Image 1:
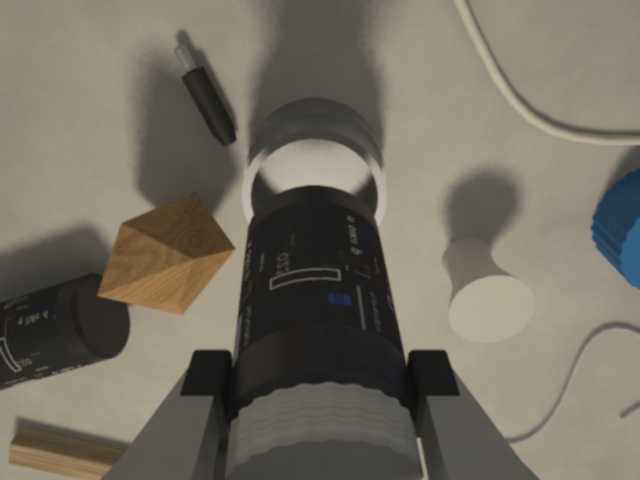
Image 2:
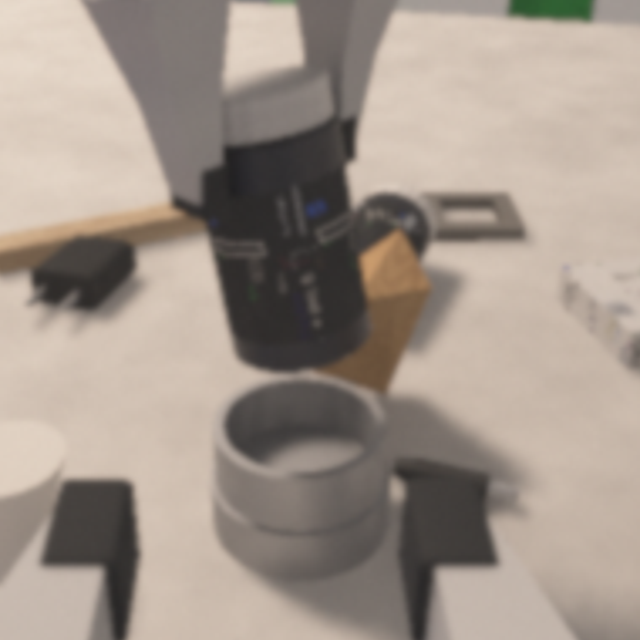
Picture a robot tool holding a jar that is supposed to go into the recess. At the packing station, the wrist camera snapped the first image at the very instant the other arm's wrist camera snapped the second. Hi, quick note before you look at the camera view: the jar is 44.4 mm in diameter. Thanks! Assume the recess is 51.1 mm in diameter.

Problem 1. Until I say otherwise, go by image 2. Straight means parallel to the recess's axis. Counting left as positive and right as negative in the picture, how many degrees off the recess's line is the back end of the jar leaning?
9°
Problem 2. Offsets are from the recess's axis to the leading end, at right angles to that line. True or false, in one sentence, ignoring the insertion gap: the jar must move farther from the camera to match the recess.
True, it must move farther from the camera.
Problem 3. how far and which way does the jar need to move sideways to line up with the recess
1.6 mm left
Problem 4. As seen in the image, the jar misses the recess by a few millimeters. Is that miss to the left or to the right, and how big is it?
To the right, 1.6 mm
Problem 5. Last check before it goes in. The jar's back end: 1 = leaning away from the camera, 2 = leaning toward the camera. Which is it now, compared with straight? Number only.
1
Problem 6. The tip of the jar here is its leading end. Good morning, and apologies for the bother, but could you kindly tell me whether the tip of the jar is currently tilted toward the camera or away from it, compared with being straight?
Toward
